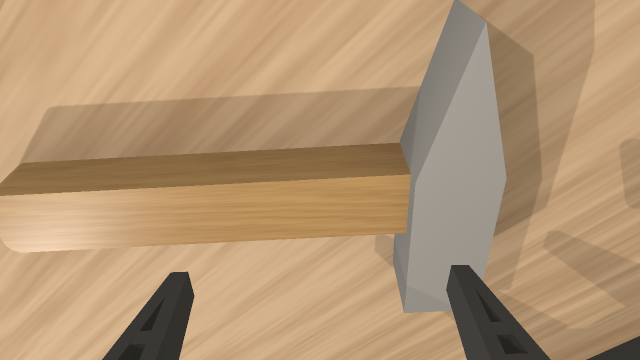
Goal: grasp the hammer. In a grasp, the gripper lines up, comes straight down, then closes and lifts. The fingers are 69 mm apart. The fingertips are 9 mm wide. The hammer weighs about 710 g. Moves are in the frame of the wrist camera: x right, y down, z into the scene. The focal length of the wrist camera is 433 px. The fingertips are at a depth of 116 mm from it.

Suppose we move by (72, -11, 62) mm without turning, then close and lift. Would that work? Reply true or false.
false

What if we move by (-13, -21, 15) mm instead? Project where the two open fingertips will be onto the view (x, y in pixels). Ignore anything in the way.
(163, 202) and (391, 197)

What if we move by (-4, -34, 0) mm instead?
(176, 156) and (433, 150)
